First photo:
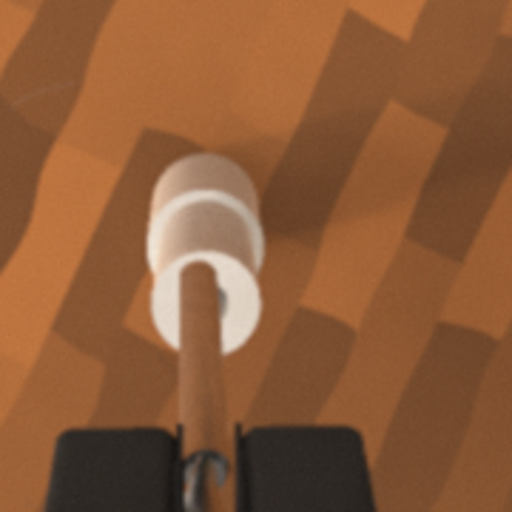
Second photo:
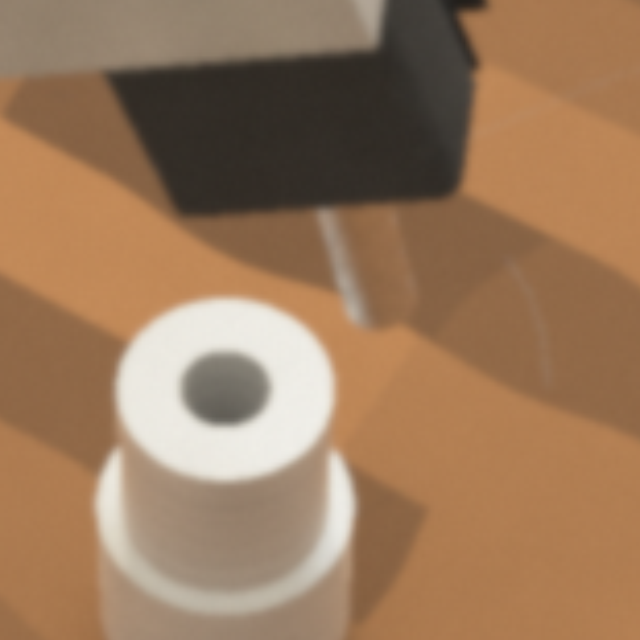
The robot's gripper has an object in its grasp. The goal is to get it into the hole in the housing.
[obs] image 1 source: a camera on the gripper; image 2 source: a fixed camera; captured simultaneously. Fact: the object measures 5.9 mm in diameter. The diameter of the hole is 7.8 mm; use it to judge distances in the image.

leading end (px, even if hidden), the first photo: (198, 274)
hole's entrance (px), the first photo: (205, 304)
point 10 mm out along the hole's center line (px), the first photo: (206, 342)
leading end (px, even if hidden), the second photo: (382, 304)
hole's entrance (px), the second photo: (225, 388)
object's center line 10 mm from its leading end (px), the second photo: (362, 236)
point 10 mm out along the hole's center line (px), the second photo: (225, 322)
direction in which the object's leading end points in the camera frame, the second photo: [0.16, 0.59, 0.79]
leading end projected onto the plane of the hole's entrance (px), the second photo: (377, 394)
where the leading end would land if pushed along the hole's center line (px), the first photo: (198, 229)
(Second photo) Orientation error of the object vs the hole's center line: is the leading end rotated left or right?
right
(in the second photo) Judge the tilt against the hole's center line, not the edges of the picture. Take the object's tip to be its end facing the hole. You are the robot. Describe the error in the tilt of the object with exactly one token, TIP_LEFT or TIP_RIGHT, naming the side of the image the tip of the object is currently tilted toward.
TIP_RIGHT
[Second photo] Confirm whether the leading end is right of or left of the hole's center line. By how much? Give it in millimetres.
right, 13 mm
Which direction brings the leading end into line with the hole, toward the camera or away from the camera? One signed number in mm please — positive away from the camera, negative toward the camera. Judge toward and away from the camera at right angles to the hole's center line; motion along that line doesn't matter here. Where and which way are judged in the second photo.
0
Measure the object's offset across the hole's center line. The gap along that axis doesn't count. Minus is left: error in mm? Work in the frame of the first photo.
-1 mm
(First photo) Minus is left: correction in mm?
1 mm
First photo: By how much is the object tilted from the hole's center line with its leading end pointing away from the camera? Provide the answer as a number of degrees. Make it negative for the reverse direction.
-10
